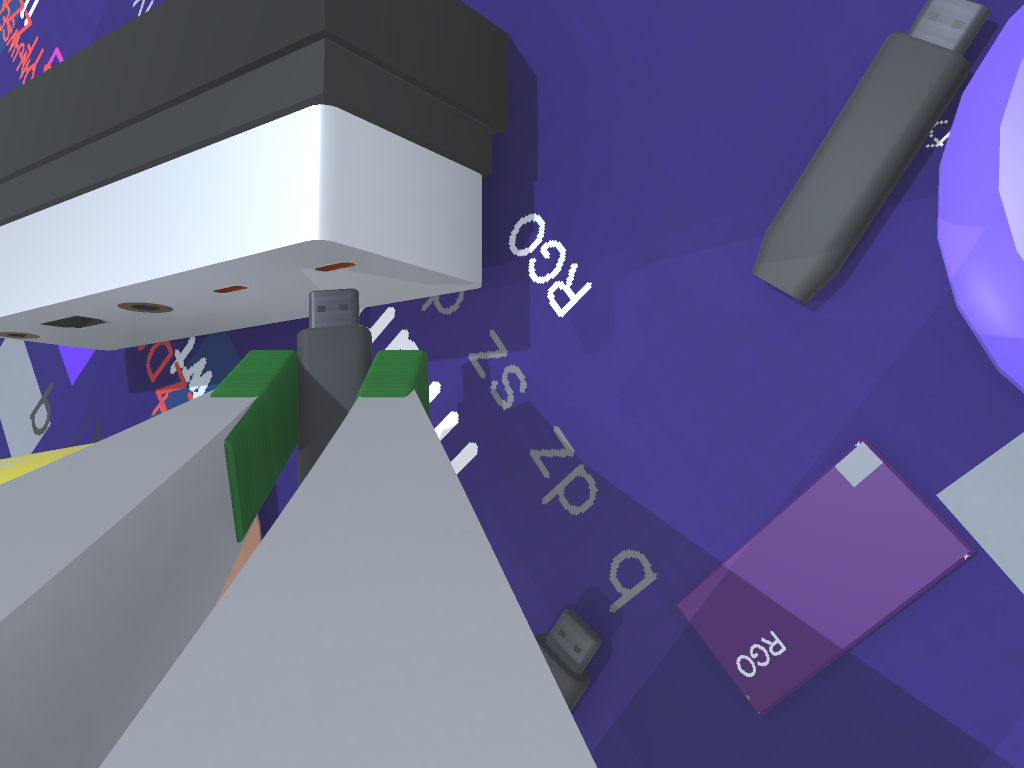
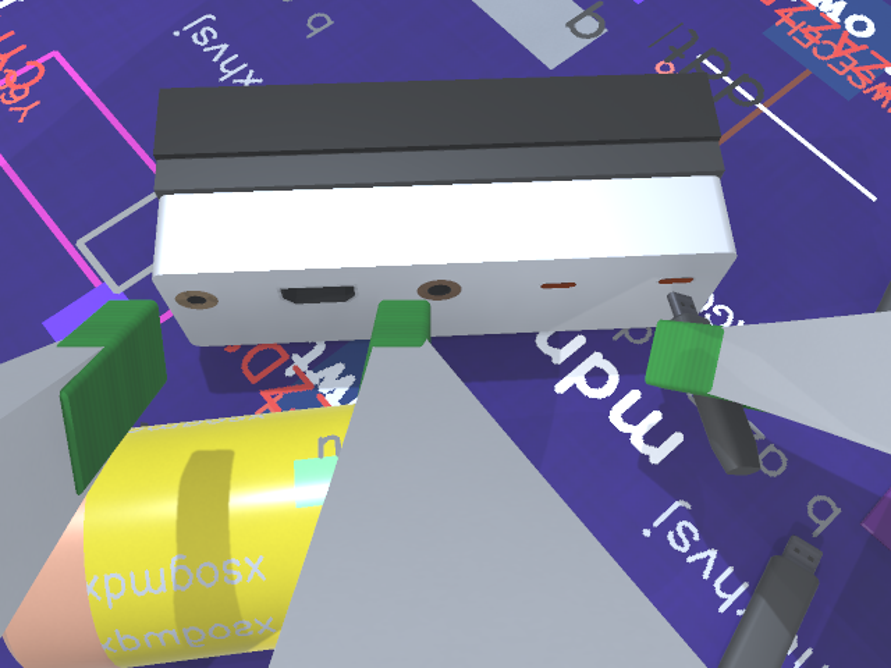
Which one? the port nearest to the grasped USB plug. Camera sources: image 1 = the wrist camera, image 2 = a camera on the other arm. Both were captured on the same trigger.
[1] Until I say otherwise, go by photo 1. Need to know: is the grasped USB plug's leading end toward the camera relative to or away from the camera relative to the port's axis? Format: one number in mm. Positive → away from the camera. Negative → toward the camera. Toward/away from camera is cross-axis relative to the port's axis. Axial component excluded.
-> -0.1
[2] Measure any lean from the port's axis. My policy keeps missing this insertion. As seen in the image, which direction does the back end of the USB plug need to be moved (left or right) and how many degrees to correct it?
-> Left, 2 degrees
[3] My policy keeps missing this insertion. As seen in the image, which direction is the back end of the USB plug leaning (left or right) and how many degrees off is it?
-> Right, 2 degrees
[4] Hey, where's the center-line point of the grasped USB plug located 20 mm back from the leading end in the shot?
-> (336, 408)
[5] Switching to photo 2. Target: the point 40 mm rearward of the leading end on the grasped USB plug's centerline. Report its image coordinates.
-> (736, 451)
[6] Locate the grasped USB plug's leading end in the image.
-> (678, 296)
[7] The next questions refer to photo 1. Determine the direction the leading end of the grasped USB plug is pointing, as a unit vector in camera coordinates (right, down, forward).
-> [-0.07, -0.97, 0.24]
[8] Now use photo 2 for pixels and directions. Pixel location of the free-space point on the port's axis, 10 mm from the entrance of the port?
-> (682, 318)
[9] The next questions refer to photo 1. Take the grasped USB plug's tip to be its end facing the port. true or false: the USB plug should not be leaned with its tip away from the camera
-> true
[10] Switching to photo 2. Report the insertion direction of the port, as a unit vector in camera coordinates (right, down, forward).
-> [-0.06, -0.91, 0.41]
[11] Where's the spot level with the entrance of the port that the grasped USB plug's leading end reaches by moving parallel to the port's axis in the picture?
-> (676, 280)
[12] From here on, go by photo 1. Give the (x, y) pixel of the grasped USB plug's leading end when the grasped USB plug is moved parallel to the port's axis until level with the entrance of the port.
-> (334, 266)
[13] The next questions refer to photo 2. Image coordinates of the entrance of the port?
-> (675, 280)
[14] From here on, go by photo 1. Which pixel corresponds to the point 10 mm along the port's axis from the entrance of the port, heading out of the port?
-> (333, 325)
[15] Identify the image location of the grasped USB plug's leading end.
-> (333, 291)
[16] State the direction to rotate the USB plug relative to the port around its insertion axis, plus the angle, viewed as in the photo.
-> counterclockwise, 36°
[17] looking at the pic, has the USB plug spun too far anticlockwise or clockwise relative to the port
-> clockwise
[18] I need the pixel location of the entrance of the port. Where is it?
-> (335, 266)
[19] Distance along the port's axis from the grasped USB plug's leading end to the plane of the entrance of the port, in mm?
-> 4.3 mm
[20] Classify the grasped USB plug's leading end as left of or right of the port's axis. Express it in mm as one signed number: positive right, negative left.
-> -0.1
